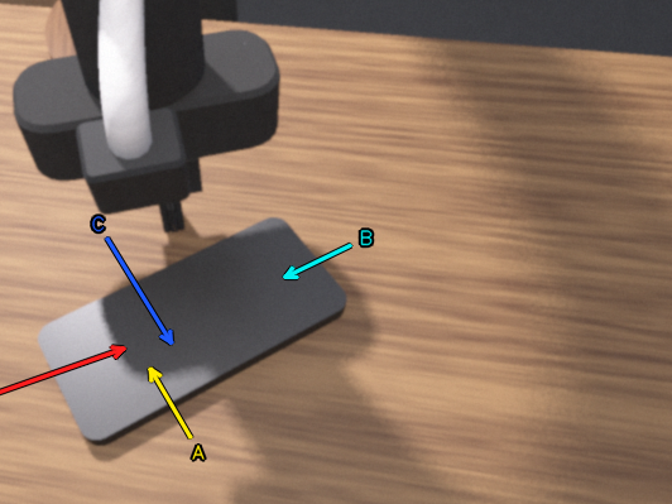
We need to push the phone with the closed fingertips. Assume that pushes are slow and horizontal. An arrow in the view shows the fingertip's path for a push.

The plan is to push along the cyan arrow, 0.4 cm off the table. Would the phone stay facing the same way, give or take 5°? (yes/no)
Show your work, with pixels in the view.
The push goes from (350, 245) to (285, 276).
In the view, it goes mostly left.
The center of mass is at (194, 321).
The push's line passes through the center of mass.
Pushing left, through the center of mass, slides it with almost no turn.
Answer: yes
